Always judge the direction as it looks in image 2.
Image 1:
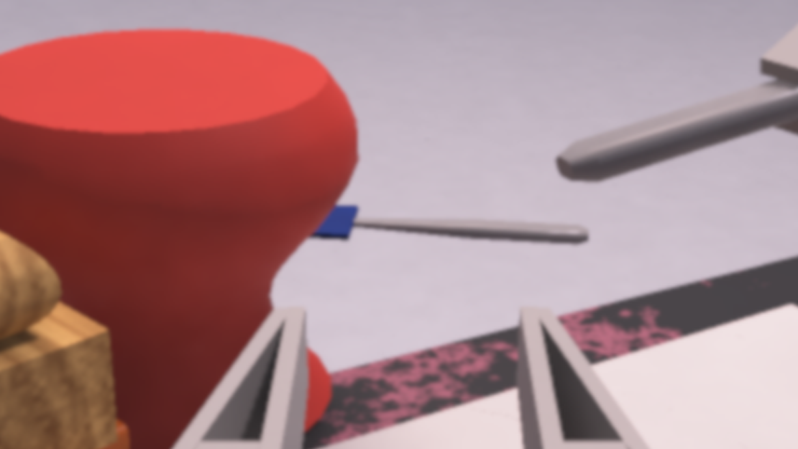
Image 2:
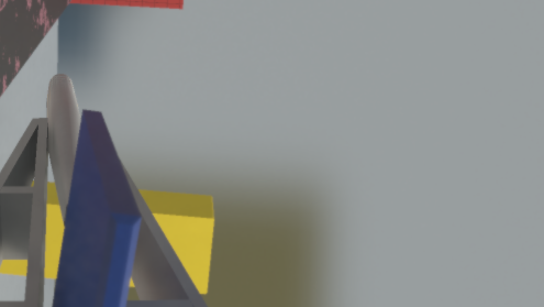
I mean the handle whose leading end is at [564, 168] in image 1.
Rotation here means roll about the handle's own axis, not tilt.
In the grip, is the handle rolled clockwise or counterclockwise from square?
Clockwise
